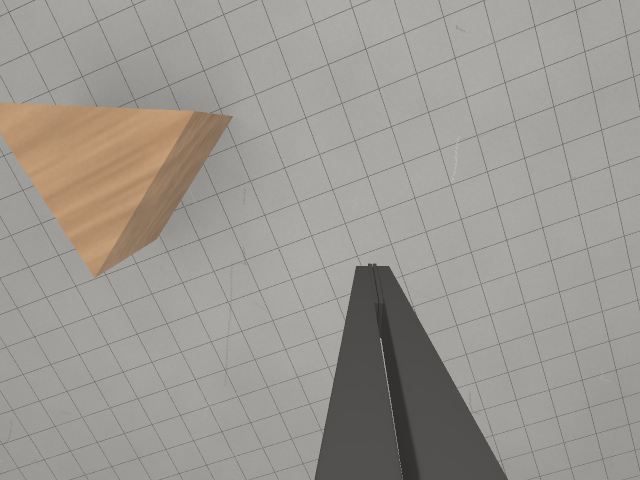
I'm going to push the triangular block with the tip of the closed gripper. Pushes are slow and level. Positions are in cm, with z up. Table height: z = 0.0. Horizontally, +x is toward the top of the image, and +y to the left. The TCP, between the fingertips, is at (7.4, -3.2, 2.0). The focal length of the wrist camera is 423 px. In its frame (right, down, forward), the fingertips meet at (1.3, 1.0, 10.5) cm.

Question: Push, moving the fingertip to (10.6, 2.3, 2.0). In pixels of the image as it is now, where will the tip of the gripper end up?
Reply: (135, 148)

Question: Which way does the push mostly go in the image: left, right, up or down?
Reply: left

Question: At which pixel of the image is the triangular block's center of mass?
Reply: (128, 161)

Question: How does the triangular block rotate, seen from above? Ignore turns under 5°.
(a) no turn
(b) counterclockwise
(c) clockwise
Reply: b
